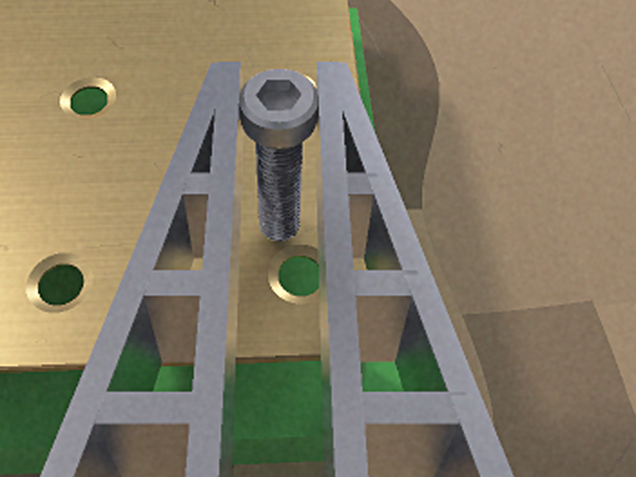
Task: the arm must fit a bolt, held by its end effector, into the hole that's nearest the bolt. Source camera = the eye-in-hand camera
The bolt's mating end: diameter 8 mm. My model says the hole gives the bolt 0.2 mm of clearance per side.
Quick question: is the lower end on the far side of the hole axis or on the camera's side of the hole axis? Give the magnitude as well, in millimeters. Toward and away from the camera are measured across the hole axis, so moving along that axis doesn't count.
Far side, 9.0 mm
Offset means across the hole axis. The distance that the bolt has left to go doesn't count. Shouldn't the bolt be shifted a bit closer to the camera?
Yes
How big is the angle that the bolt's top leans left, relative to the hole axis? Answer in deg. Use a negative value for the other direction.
0
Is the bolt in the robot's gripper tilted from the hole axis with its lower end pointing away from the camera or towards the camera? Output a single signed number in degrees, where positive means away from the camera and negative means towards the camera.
0
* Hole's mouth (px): (300, 273)
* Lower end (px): (279, 224)
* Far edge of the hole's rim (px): (300, 253)
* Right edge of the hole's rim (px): (323, 273)
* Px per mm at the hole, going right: 5.4
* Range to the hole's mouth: 15.4 cm
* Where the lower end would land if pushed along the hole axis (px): (279, 230)
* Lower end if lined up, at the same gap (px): (300, 267)
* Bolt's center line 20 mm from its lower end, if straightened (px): (279, 162)
